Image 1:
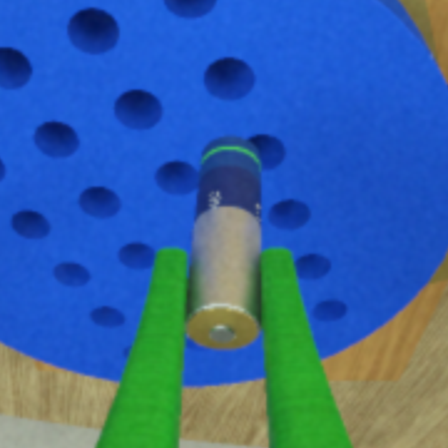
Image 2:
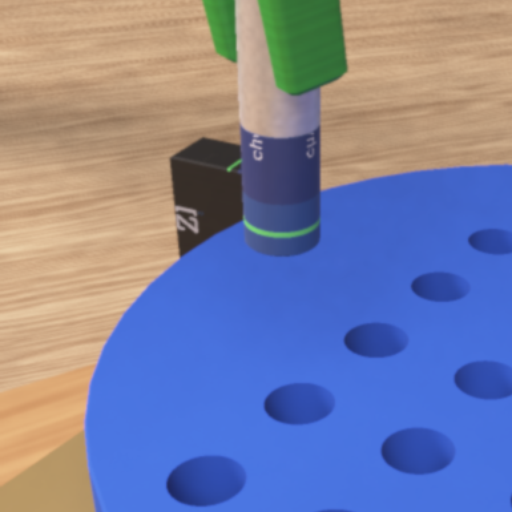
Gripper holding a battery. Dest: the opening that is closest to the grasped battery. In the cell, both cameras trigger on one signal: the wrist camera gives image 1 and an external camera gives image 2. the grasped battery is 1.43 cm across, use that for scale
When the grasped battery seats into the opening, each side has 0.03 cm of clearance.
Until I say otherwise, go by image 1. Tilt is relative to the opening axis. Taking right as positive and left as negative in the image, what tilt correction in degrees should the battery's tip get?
-2.4°

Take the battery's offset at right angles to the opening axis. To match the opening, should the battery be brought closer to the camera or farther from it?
Farther
